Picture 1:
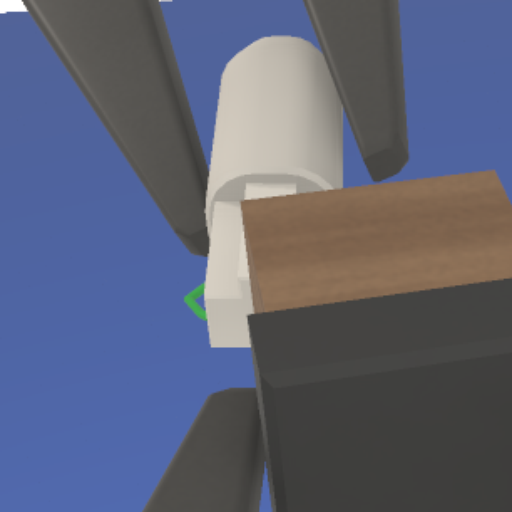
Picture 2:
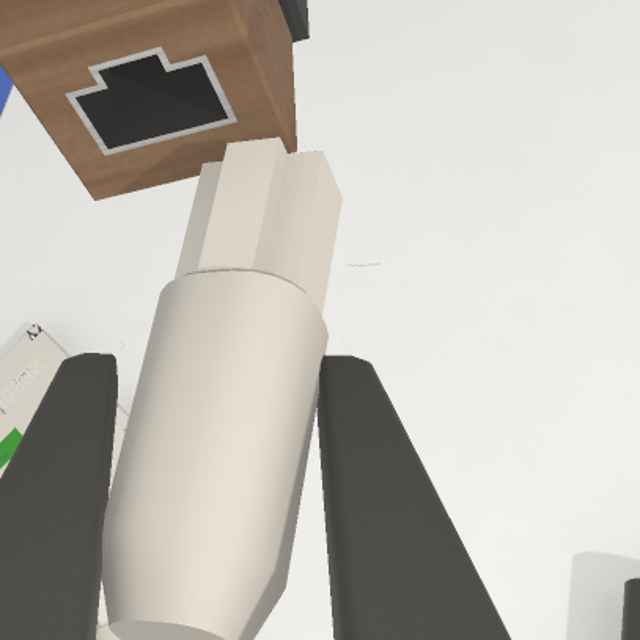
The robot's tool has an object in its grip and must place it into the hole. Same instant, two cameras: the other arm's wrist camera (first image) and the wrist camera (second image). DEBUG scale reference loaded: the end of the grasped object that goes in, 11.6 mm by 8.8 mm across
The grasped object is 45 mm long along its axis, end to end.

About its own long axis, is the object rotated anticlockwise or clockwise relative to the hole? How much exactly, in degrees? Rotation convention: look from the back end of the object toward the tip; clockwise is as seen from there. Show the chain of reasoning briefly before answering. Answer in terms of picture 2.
Across its tip, its midline runs from (216, 184) to (333, 172)
Matched to the hole, that would run from (215, 183) to (333, 173)
So it's rolled about 1° anticlockwise
=> Anticlockwise, 1 degree
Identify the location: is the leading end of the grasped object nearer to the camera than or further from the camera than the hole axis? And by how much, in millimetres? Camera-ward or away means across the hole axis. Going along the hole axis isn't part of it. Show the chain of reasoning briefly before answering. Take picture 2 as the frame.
Picture 2: tip at (273, 178), hole at (152, 107)
Picture 1: tip at (268, 323), hole at (371, 283)
Let g be the gap along the axis, d the offset away from picture 2's camera, and s the offset to the right in picture 2
s ≈ 11.1 mm
In picture 2 it looks 5.8 mm out along the axis: 0.71 g + 0.7 d - 0.05 s = 5.8
In picture 1 it looks -0.6 mm out along the axis: 0.63 g - 0.77 d - 0.09 s = -0.6
Solving: g = 5.2 mm, d = 3.8 mm
=> Further, 3.8 mm
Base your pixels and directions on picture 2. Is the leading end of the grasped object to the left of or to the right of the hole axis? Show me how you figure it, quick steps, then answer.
Tip at (273, 178), hole at (152, 107)
Gap along the axis ≈ 5.2 mm
Pushed straight in, it lands at (272, 136)
Its miss has a component of 119.3 px to the right
Scale that way ≈ 10.73 px/mm
Offset = 119.3 / 10.73 = 11.1 mm
=> Right
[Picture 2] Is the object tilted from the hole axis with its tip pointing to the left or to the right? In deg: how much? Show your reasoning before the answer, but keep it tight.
Tip at (273, 178)
30 mm back along its center line: (212, 467)
If it were straight, that would be at (283, 468)
The difference has a component of 70.3 px to the left
At about 12.44 px/mm, that's 70.3 / 12.44 = 5.7 mm
Its back end leans asin(5.7 / 30) = 11° that way, so its tip points to the right
=> Right, 11 degrees
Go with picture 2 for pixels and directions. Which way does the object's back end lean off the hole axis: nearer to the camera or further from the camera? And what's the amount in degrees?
Further, 2 degrees
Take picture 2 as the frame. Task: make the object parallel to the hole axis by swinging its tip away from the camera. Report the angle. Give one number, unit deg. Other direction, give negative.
+2
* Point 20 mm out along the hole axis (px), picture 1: (331, 161)
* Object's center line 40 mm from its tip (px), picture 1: (283, 95)
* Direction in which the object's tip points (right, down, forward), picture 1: [0.05, 0.76, -0.65]
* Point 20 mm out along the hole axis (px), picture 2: (146, 285)
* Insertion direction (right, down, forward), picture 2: [0.00, -0.88, 0.48]
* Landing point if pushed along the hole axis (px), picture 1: (276, 358)
